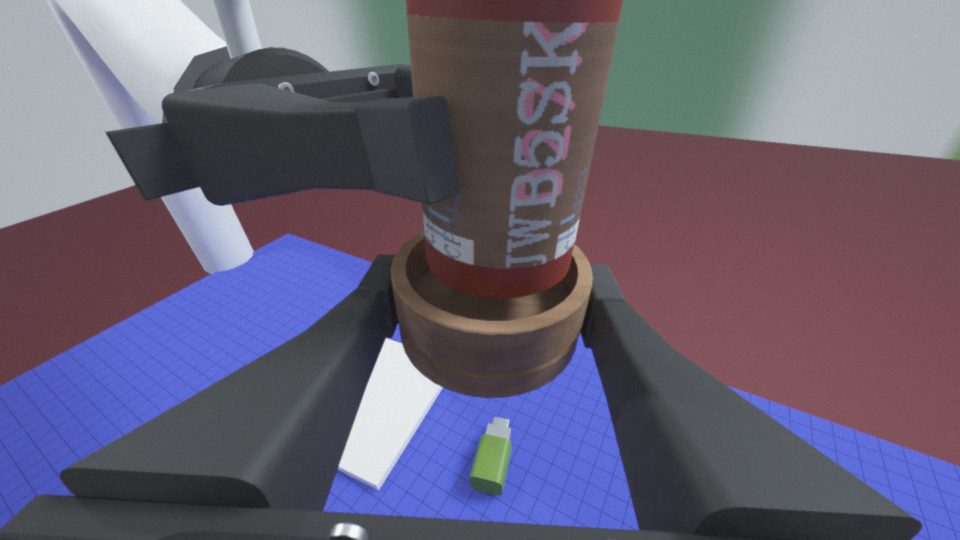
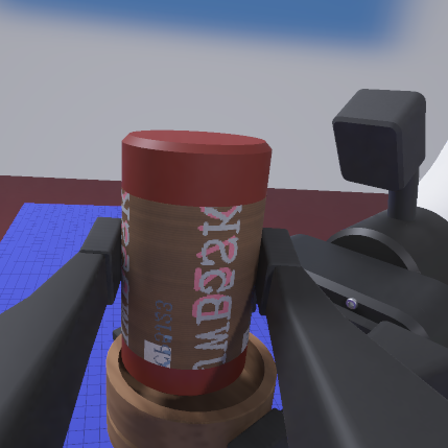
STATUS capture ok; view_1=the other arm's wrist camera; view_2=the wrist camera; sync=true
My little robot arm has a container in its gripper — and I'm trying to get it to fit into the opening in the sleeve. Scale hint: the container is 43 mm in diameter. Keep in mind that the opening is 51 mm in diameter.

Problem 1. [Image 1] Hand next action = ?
It's lined up and straight, so push it straight in.
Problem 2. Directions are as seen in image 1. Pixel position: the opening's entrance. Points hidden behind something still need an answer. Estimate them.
x=491, y=261
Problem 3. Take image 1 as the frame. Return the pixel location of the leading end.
x=497, y=257
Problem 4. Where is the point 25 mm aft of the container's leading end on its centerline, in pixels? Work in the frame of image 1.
x=502, y=178
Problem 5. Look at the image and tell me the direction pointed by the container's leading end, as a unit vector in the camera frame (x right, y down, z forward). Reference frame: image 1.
[-0.03, 0.80, 0.60]
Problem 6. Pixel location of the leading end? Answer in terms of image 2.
x=183, y=356
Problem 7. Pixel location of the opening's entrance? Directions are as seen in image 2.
x=191, y=356
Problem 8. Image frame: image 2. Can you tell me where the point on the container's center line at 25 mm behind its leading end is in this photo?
x=187, y=292
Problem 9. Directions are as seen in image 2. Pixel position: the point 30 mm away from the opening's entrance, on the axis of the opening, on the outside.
x=197, y=279
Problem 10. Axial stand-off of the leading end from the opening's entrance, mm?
0.2 mm
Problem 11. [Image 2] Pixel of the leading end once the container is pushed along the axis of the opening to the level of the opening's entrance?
x=183, y=356
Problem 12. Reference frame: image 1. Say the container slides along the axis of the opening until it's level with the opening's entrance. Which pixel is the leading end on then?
x=497, y=257
